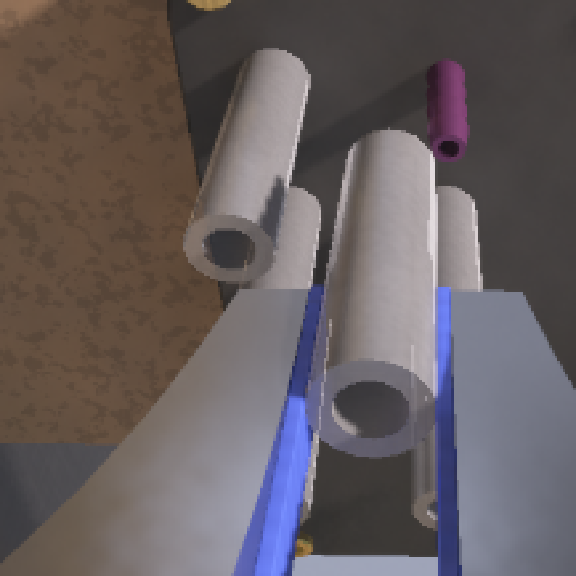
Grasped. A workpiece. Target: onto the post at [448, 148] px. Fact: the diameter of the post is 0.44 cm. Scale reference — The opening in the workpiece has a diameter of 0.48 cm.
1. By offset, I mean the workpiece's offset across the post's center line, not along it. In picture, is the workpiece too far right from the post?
No

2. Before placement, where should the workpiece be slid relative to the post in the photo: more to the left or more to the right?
It should be slid more to the right.

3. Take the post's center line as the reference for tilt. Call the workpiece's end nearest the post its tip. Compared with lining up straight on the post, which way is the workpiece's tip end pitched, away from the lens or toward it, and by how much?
Away from the lens, 6°

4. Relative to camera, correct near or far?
Far
